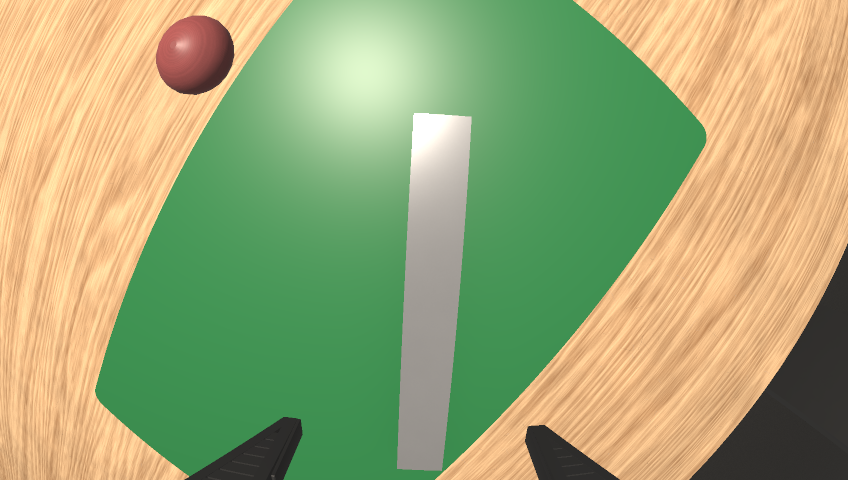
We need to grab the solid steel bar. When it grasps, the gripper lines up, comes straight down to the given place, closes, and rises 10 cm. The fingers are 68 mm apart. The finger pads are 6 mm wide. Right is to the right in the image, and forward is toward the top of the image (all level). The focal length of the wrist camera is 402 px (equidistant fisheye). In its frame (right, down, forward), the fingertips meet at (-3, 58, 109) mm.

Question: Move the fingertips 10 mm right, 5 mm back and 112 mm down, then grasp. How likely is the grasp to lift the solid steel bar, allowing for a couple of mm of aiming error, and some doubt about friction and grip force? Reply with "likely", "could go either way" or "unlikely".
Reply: could go either way
